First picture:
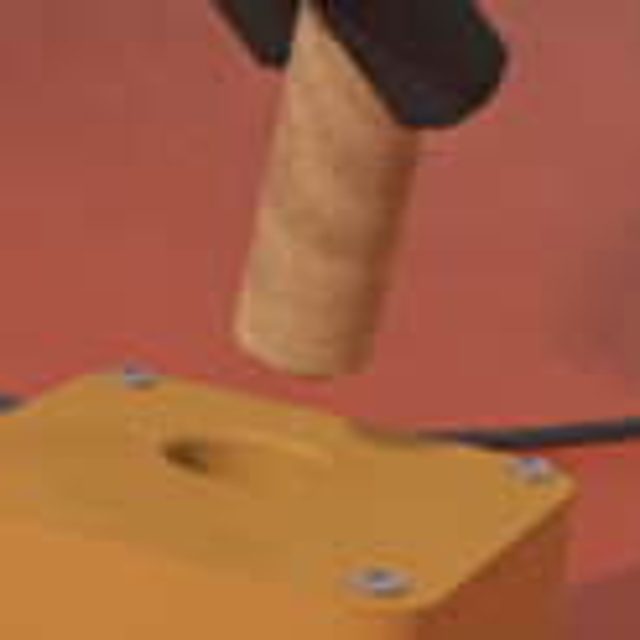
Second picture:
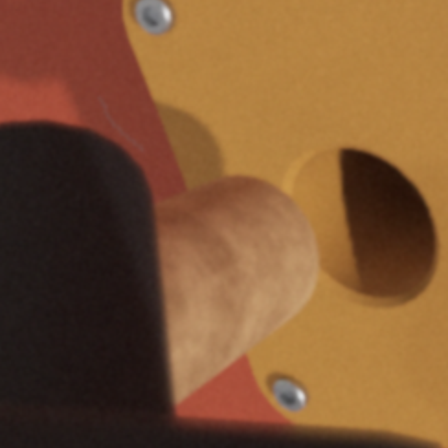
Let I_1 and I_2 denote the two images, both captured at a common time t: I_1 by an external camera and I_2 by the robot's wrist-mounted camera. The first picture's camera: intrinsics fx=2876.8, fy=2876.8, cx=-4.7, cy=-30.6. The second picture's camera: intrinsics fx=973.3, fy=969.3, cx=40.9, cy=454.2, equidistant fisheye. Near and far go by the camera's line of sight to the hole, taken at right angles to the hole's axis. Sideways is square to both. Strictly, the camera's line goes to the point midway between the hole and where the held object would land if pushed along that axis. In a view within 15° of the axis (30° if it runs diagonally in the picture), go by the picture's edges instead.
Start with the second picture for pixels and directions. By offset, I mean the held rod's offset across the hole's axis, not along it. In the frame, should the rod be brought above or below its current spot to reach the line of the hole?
Below
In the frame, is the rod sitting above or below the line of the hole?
Above
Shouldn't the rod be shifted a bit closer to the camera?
Yes
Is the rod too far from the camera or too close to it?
Too far from the camera, by 1.9 mm.
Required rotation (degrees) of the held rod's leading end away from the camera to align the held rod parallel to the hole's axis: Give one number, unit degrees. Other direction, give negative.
-15
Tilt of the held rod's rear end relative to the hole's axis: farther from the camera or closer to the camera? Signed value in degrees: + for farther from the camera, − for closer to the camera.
-15
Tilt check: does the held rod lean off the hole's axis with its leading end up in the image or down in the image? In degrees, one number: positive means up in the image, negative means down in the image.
-4
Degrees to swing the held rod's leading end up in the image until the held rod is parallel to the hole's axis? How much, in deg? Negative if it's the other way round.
+4
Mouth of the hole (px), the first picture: [246, 456]
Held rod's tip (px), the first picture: [302, 345]
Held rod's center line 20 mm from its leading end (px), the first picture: [339, 179]
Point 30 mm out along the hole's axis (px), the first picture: [273, 179]
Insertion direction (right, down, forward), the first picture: [-0.08, 0.99, 0.14]
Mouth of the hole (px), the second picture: [357, 228]
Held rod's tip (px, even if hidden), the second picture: [249, 250]
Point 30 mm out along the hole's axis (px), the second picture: [177, 384]
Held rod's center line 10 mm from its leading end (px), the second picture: [198, 279]
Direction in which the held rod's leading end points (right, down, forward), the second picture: [0.61, -0.42, 0.67]
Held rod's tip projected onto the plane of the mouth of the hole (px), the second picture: [314, 199]
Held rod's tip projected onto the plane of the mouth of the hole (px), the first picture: [291, 454]
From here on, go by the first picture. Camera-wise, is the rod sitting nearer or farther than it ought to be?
farther
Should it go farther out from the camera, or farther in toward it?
Farther in toward the camera, 2.6 mm.
